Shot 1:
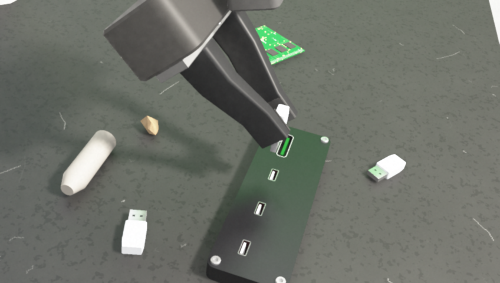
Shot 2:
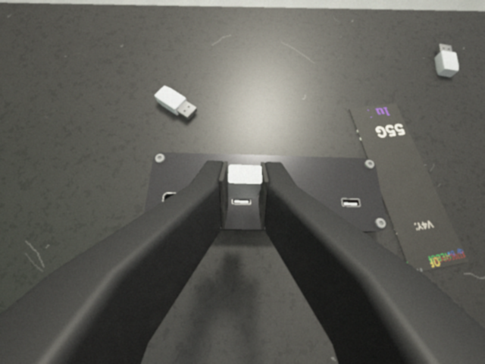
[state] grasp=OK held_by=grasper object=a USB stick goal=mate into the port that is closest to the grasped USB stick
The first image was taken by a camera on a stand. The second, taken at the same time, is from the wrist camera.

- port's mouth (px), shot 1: [273, 174]
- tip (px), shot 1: [274, 147]
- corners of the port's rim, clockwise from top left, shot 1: [272, 169], [278, 170], [274, 180], [268, 178]
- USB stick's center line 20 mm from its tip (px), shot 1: [278, 126]
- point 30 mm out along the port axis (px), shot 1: [279, 145]
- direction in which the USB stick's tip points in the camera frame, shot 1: [-0.13, 0.75, 0.65]
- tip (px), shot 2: [241, 195]
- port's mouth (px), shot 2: [241, 200]
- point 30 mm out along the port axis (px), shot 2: [242, 188]
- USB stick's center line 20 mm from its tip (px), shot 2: [243, 185]
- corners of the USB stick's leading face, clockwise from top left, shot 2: [231, 191], [252, 192], [252, 199], [231, 199]
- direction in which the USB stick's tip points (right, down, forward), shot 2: [-0.06, 0.29, 0.95]
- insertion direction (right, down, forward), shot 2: [-0.04, 0.30, 0.95]
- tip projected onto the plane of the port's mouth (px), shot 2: [241, 205]
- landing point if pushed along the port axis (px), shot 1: [269, 173]
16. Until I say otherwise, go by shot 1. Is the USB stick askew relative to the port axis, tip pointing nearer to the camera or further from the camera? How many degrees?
1° further
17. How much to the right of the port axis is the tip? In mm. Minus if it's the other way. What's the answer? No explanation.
-3.6
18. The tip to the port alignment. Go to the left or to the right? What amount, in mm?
3.6 mm right
